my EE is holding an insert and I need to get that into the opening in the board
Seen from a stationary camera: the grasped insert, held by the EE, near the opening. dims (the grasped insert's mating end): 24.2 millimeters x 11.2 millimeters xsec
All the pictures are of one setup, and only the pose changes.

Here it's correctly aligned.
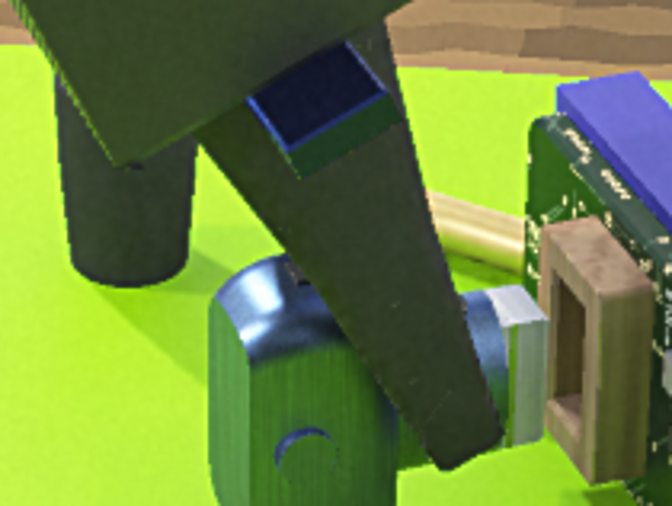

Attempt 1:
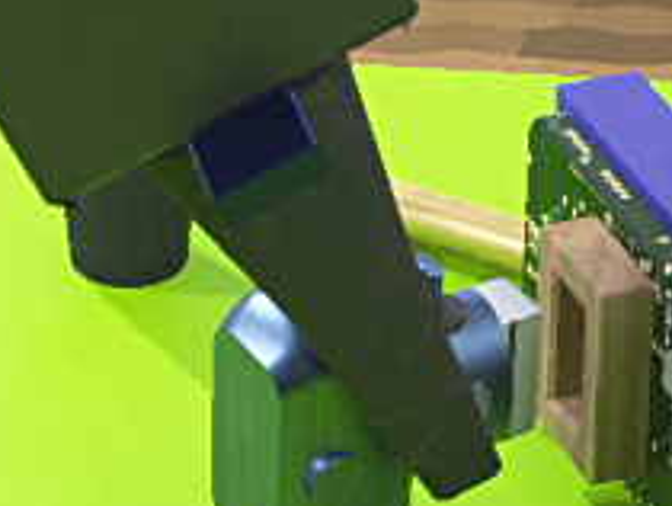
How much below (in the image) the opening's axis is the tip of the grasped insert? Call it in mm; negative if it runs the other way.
-1.8
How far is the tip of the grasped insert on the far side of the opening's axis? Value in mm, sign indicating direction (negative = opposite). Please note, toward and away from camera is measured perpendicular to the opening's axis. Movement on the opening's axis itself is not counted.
-1.4
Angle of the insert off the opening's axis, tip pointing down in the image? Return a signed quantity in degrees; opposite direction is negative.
-7.3
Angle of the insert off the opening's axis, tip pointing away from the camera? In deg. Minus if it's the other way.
9.1

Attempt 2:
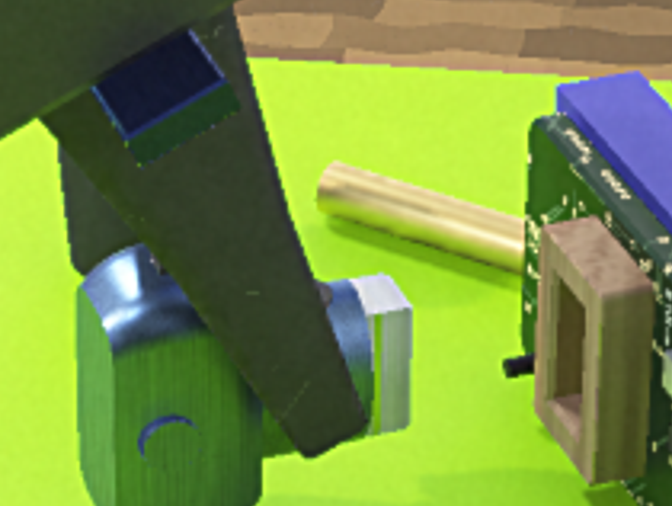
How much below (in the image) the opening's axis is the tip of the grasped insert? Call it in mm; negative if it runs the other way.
-6.0
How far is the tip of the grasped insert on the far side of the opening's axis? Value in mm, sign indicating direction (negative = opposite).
9.4
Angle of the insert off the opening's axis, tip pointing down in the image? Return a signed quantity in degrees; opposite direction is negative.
0.0
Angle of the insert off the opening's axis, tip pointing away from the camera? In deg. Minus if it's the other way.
0.0

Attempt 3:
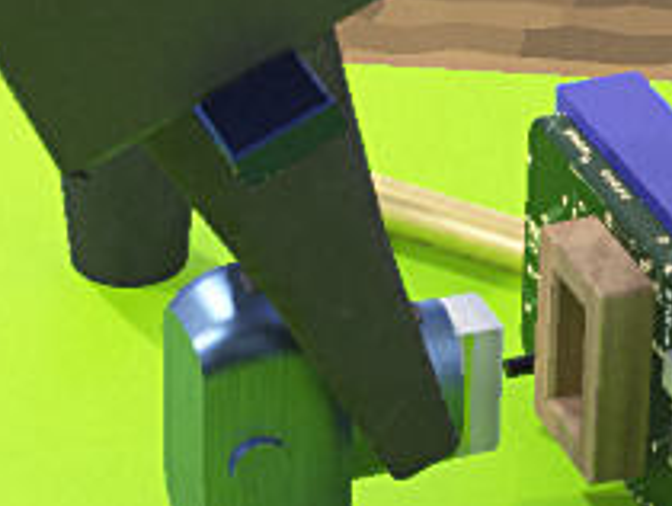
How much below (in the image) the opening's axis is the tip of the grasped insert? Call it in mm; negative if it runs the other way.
0.0
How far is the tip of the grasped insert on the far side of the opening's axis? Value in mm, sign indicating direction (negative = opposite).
0.0
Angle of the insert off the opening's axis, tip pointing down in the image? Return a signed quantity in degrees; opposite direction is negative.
0.0
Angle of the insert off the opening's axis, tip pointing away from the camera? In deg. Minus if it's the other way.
0.0

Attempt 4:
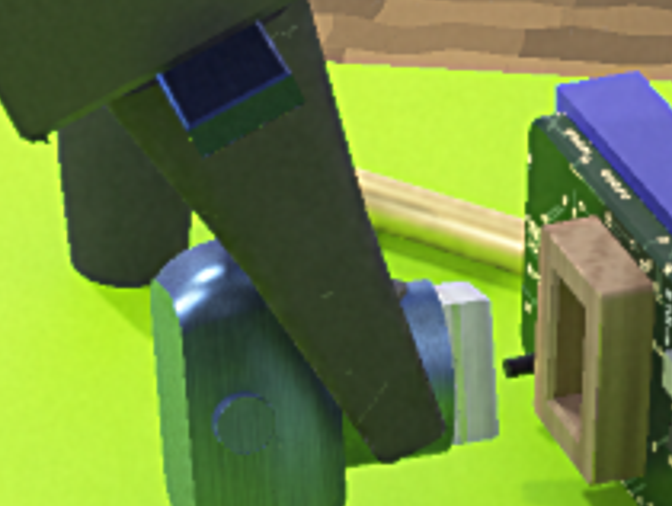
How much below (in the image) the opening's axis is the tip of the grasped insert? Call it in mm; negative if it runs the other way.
-2.1
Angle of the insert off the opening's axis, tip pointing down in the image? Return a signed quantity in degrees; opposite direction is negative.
2.1
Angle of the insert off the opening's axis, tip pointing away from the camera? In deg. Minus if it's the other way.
-2.7

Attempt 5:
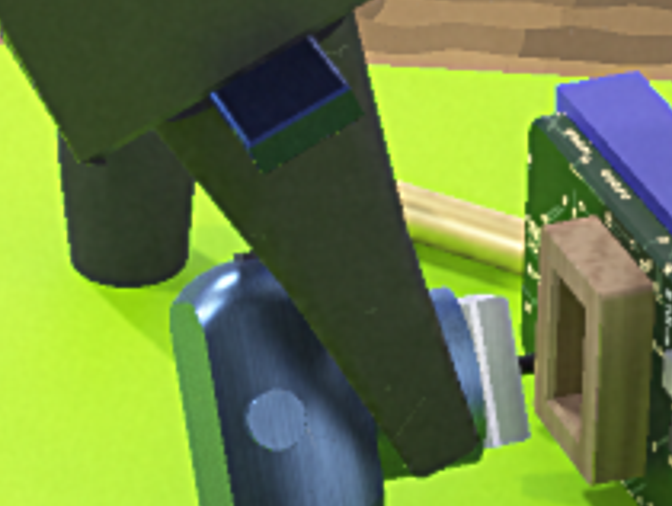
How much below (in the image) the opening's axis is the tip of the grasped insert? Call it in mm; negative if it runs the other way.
-0.2
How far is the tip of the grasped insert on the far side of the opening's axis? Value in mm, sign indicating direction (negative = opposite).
0.1
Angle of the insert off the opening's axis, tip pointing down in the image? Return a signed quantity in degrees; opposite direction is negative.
0.0
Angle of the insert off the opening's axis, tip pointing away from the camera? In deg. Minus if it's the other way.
-0.2

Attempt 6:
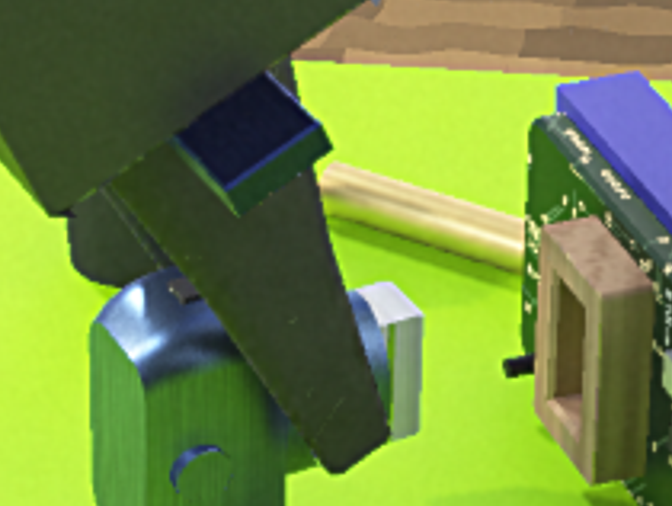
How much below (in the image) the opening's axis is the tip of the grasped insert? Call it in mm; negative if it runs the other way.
-4.9
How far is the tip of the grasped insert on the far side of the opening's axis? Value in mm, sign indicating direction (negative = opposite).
6.9
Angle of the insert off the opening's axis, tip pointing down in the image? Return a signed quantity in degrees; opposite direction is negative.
-5.3
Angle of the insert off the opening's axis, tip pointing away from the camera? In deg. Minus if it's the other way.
6.3
